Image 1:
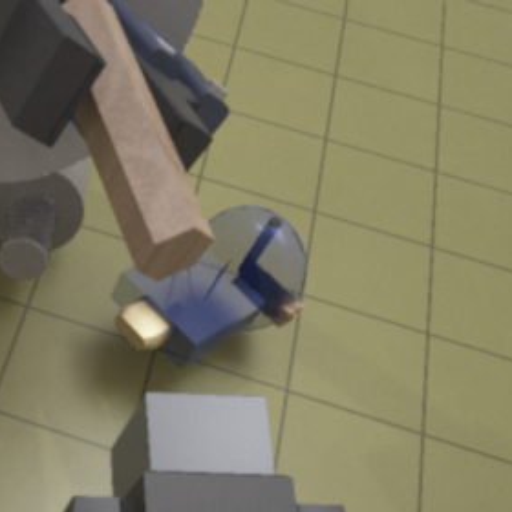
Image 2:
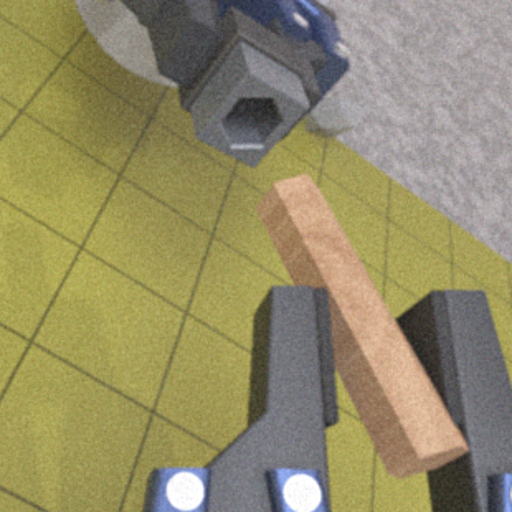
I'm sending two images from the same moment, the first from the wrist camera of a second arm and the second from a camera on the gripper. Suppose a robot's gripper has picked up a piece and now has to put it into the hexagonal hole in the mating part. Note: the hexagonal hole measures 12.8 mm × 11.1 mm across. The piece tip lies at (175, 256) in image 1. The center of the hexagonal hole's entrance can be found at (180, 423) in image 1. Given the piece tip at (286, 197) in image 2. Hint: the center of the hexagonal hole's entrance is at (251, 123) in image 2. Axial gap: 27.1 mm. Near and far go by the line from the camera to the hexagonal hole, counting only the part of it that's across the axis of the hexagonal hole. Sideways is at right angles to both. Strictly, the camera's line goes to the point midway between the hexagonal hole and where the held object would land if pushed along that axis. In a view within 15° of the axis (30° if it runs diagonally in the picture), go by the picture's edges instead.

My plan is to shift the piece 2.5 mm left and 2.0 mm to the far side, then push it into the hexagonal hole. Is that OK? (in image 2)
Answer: No. Tilt the piece's back end 10 deg left and 12 deg to the near side, pivoting on its tip. Turn it 9 deg clockwise, as seen from its back end. Then make that move, and slide it straight in.
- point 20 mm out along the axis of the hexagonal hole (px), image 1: (171, 308)
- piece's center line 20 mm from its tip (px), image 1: (134, 157)
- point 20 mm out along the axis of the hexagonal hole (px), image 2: (268, 184)
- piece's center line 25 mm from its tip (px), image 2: (348, 312)
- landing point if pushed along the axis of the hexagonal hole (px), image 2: (261, 112)
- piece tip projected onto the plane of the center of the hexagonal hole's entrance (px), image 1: (189, 413)
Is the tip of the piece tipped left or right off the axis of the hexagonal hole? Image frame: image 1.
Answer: right
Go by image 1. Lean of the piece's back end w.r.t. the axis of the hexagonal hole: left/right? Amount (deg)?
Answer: 14 deg left
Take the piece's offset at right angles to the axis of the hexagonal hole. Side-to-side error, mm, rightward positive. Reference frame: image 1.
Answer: 1.3 mm
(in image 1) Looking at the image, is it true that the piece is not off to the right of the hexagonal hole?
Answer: No
